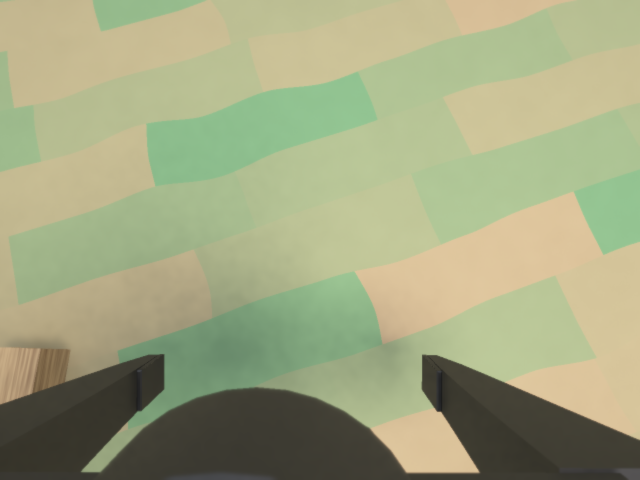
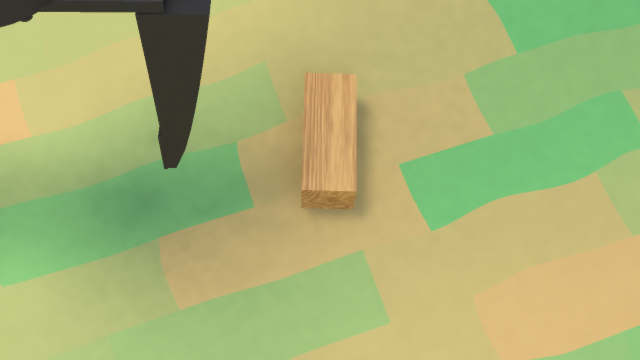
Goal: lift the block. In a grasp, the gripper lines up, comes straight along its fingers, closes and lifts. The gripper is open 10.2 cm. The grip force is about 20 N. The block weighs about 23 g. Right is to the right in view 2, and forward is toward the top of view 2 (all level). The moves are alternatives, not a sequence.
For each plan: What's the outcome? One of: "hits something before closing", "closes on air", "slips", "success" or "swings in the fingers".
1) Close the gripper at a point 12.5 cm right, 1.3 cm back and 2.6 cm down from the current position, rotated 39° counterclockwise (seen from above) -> slips
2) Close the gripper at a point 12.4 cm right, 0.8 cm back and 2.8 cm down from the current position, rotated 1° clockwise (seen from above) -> success
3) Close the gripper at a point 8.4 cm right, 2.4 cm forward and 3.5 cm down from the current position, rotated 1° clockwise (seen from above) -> hits something before closing
